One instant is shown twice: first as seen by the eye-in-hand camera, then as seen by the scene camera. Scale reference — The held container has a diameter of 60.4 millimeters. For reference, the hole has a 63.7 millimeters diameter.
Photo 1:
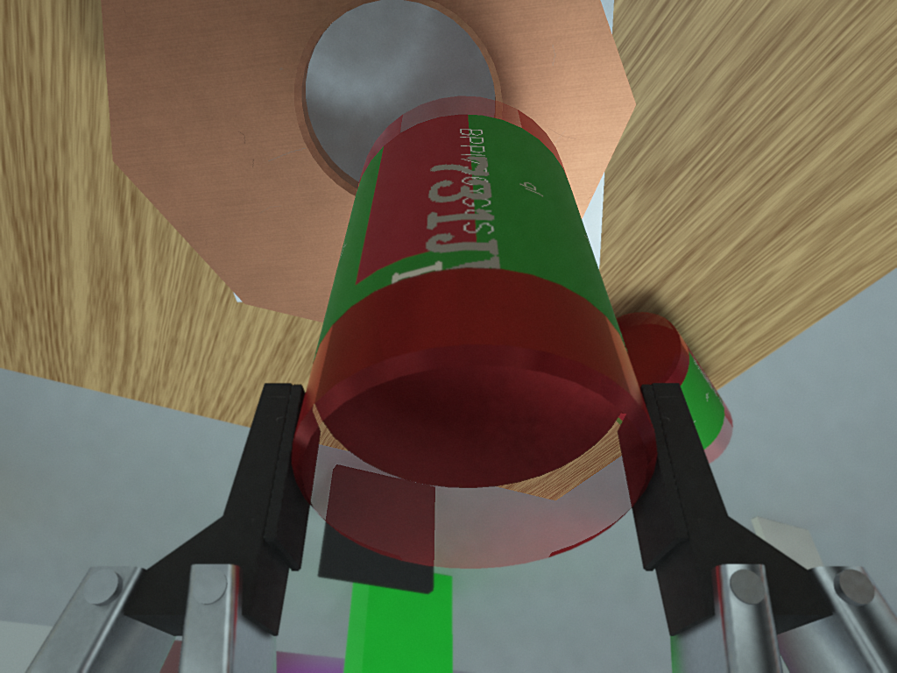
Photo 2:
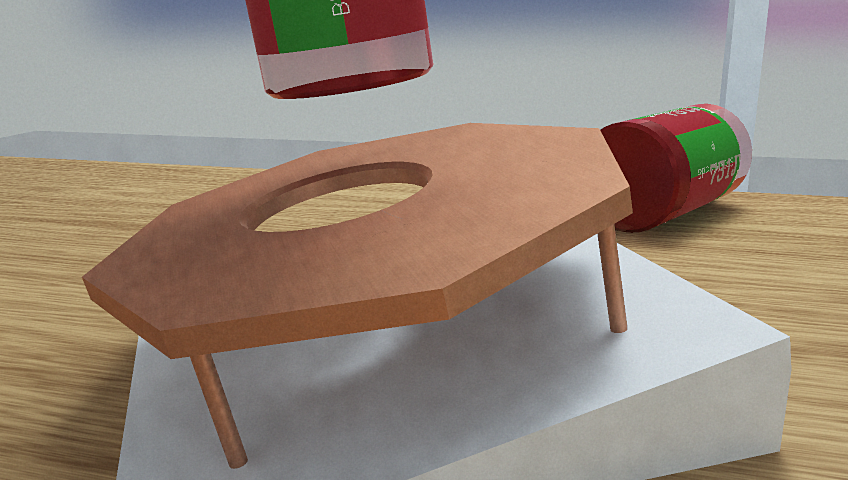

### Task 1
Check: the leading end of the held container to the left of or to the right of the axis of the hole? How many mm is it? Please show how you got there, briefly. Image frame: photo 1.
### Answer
Leading end at (462, 198), hole at (398, 112)
Gap along the axis ≈ 32.4 mm
Pushed straight in, it lands at (462, 158)
Its miss has a component of 69.7 px right
Scale that way ≈ 3.0 px/mm
Offset = 69.7 / 3.0 = 23.2 mm
Answer: Right, 23.2 mm

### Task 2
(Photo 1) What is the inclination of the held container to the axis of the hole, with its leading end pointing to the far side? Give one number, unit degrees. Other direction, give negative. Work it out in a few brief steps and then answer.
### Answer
If it were straight, the held container would be seen about 24° from end-on
It's seen about 28° from end-on
Its rear end leans 28 - 24 = 4° to the far side, so its leading end points to the near side
Answer: -4

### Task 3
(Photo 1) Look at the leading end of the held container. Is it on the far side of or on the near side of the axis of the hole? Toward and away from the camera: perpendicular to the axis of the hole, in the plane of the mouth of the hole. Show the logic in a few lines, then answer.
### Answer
Photo 1: leading end at (462, 198), hole at (398, 112)
Photo 2: leading end at (350, 83), hole at (336, 193)
Let g be the gap along the axis, d the offset away from photo 1's camera, and s the offset to the right in photo 1
s ≈ 23.2 mm
In photo 1 it looks 16.2 mm out along the axis: 0.3 g + 0.94 d - 0.18 s = 16.2
In photo 2 it looks 36.8 mm out along the axis: 0.97 g - 0.04 d + 0.26 s = 36.8
Solving: g = 32.2 mm, d = 11.4 mm
Answer: Far side

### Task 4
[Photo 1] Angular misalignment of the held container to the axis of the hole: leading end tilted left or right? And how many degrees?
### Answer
Left, 2°
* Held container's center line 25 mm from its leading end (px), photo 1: (464, 243)
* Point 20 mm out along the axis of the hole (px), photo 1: (392, 132)
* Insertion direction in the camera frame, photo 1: [0.02, -0.61, 0.79]
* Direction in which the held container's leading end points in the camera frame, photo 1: [0.00, -0.66, 0.75]
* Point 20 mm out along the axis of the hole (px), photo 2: (321, 137)
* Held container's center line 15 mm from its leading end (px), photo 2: (343, 40)
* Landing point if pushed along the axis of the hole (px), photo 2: (371, 169)

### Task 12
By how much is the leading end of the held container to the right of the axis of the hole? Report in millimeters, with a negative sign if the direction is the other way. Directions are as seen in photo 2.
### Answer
14.3

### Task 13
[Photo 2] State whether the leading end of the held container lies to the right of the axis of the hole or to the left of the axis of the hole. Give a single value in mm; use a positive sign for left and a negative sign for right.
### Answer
-14.3
